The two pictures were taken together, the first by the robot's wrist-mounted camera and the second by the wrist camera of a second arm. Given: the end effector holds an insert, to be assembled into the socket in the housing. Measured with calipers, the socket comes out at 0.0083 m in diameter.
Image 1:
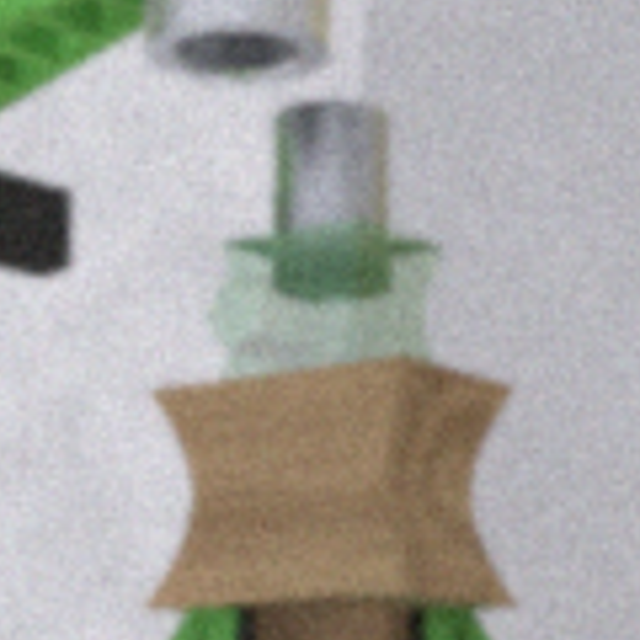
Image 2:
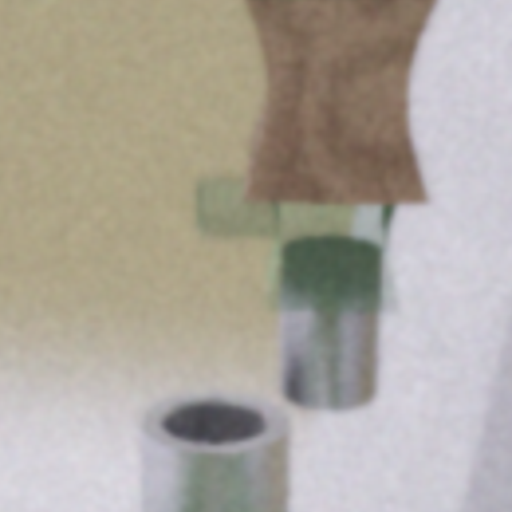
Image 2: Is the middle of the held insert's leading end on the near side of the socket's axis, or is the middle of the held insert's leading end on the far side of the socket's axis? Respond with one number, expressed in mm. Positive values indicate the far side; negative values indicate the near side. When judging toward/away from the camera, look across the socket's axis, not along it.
0.9

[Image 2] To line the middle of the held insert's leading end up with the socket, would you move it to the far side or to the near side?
Near side
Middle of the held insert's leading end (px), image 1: (332, 117)
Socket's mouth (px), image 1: (238, 54)
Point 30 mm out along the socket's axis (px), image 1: (231, 511)
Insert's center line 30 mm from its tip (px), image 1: (330, 556)
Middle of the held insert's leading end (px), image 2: (328, 393)
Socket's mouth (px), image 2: (215, 420)
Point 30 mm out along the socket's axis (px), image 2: (213, 51)
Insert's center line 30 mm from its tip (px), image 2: (336, 21)
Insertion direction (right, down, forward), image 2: [0.00, 0.95, 0.32]
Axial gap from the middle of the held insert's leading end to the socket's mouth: 2.1 mm
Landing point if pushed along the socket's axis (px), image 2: (328, 417)
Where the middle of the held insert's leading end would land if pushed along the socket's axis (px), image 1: (332, 87)
